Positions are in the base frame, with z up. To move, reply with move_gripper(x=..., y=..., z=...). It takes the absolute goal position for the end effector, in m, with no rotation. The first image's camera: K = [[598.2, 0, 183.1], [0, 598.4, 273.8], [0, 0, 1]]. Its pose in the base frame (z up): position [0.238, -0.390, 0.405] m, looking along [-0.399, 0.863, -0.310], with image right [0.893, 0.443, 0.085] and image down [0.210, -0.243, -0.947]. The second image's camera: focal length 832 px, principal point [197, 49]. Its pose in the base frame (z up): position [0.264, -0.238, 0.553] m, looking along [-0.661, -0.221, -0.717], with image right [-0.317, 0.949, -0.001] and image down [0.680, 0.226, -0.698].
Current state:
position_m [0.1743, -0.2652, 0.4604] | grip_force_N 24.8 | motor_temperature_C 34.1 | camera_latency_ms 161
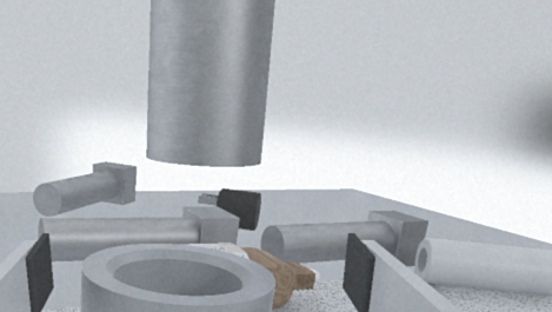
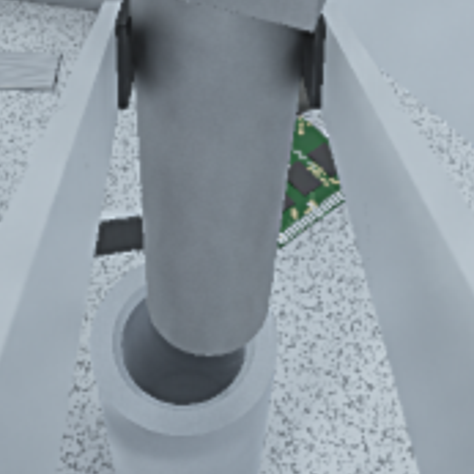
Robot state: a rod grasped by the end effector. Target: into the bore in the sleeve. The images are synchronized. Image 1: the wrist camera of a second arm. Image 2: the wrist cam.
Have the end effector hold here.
move_gripper(x=0.1743, y=-0.2652, z=0.4604)
